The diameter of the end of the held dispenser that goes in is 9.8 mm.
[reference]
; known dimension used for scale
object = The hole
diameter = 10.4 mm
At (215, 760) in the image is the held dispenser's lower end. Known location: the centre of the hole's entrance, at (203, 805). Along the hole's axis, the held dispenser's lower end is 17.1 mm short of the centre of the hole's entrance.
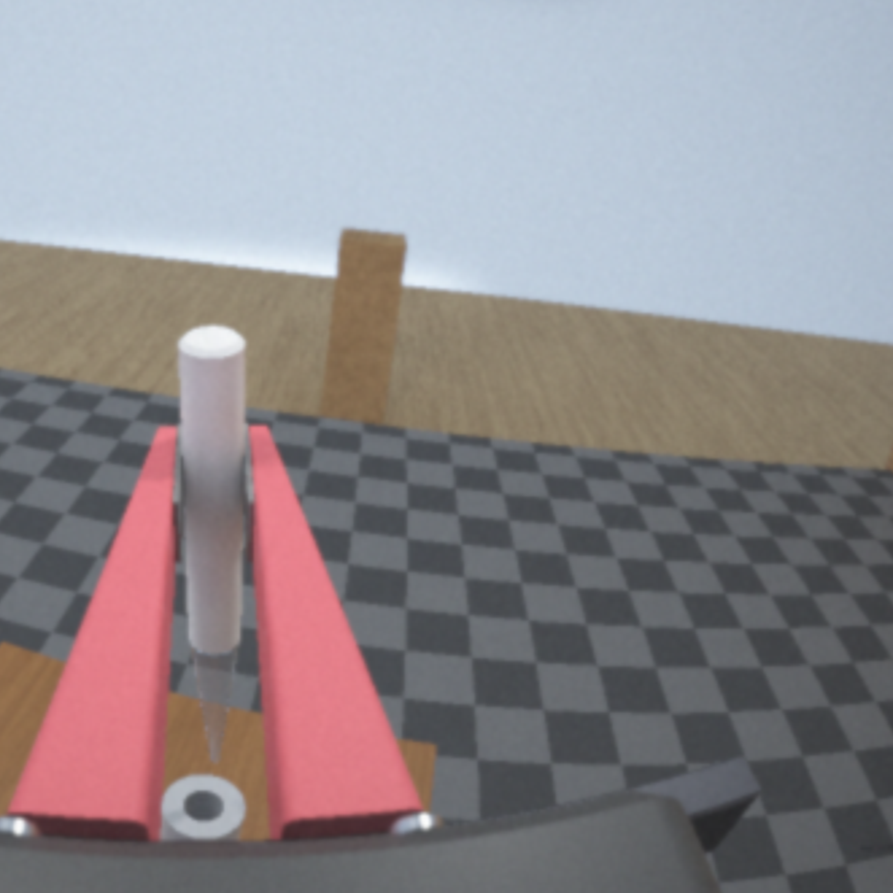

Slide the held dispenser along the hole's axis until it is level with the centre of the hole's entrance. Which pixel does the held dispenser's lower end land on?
(210, 798)

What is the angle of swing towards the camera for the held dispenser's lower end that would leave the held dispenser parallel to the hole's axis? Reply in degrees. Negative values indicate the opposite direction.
5

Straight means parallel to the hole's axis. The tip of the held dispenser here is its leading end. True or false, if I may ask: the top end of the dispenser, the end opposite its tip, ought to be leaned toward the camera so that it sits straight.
False

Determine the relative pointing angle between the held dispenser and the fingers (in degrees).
90

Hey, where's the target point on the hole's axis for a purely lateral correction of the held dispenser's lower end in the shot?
(208, 767)

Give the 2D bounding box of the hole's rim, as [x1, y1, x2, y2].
[183, 790, 224, 821]

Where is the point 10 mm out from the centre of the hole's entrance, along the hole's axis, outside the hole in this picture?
(206, 783)

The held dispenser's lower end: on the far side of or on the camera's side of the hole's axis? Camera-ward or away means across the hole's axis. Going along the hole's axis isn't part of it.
far side

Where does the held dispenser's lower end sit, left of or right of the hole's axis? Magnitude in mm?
1.5 mm right

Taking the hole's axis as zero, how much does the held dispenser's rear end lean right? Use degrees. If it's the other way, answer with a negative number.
-4

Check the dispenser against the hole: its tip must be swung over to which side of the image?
Left

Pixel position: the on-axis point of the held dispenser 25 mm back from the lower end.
(214, 698)

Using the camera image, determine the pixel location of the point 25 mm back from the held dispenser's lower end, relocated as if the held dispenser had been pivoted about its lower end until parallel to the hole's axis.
(223, 692)
